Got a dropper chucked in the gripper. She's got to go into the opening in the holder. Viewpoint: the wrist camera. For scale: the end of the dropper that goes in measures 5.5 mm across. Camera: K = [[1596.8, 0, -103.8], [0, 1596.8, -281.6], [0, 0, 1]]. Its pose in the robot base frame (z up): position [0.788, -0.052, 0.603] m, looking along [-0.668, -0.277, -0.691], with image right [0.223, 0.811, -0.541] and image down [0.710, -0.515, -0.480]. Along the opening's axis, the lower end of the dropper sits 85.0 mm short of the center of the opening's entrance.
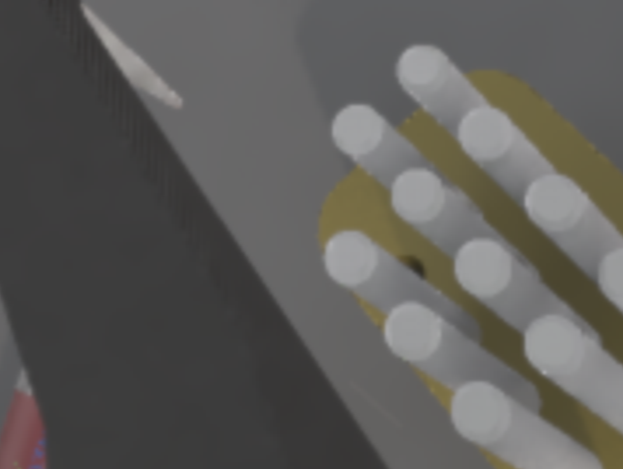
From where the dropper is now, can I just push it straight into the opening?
Yes. It's lined up and straight, so guide it straight in.
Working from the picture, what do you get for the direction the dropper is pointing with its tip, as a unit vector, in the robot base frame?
[0.00, 0.00, -1.00]
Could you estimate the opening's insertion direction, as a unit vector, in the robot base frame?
[0.00, 0.00, -1.00]
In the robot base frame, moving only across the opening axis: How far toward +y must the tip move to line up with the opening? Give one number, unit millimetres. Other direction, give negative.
+0.1
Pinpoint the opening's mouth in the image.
x=406, y=274
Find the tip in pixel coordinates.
x=178, y=103
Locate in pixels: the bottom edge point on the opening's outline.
x=410, y=294
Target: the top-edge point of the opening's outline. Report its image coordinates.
x=403, y=254
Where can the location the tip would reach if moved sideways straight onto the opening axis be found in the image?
x=179, y=104
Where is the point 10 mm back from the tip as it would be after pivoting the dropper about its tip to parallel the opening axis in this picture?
x=142, y=76
